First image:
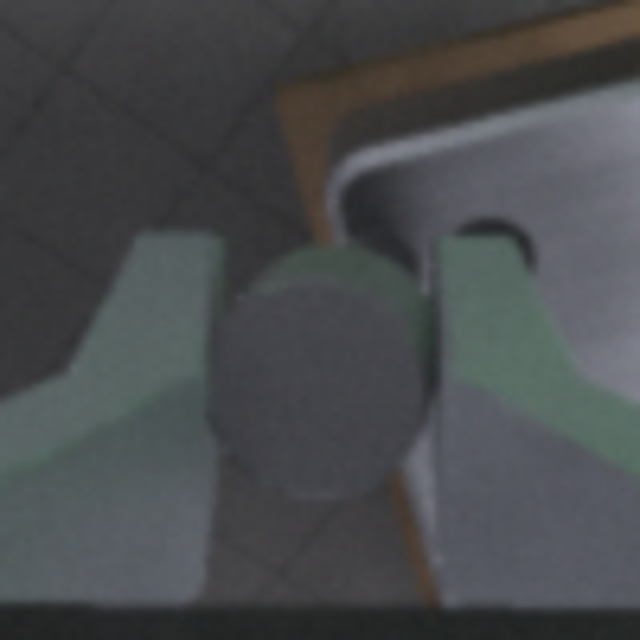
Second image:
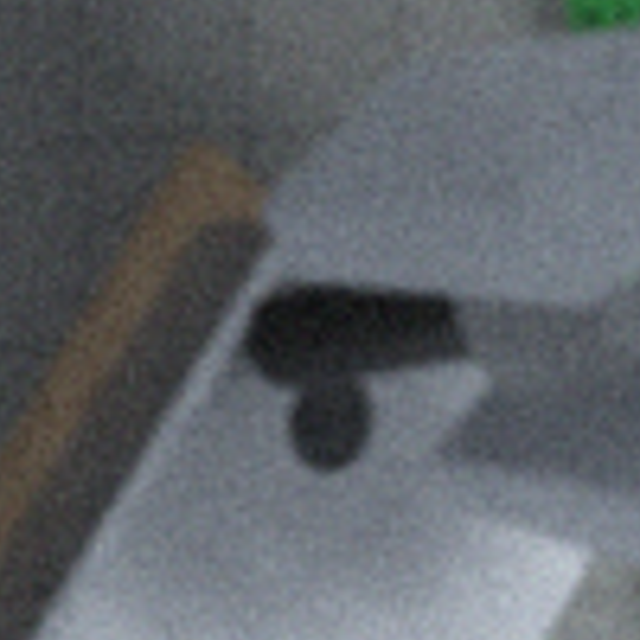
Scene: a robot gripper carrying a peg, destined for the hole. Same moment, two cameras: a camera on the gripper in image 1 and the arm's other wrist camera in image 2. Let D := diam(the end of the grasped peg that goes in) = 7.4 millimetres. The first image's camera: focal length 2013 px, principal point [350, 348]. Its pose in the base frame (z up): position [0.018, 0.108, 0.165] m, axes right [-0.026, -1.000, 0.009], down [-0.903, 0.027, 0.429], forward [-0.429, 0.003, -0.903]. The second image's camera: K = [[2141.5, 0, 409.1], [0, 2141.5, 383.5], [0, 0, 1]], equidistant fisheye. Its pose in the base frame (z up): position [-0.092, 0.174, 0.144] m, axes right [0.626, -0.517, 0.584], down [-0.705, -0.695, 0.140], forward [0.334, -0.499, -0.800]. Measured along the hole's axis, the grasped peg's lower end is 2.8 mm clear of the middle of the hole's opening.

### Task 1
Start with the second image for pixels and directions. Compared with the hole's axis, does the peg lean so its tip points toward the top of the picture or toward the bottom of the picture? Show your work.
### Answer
Tip at [286, 339]
20 mm back along its center line: [475, 301]
If it were straight, that would be at [458, 378]
The difference has a component of 79.1 px toward the top of the picture
At about 15.9 px/mm, that's 79.1 / 15.9 = 5.0 mm
Its tail end leans asin(5.0 / 20) = 14° that way, so its tip points toward the bottom of the picture
Answer: Down

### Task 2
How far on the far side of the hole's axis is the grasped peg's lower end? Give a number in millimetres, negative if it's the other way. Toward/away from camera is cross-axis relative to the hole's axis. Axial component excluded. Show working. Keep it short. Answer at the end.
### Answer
The second image: tip at [286, 339], hole at [331, 421]
The first image: tip at [377, 277], hole at [488, 261]
Let g be the gap along the axis, d the offset away from the second image's camera, and s the offset downward in the second image
s ≈ -5.0 mm
In the second image it looks -4.6 mm out along the axis: 0.58 g + 0.82 d + 0.02 s = -4.6
In the first image it looks -0.4 mm out along the axis: 0.4 g - 0.36 d + 0.84 s = -0.4
Solving: g = 2.8 mm, d = -7.5 mm
Answer: -7.5

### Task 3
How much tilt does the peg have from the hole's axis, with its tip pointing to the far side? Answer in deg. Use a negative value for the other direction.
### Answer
-1
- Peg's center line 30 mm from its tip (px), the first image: [329, 363]
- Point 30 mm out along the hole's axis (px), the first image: [519, 435]
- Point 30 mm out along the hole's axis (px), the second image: [599, 495]
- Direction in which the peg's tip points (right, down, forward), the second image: [-0.64, 0.10, 0.76]
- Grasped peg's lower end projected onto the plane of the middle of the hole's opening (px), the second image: [265, 334]
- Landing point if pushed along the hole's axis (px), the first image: [376, 263]
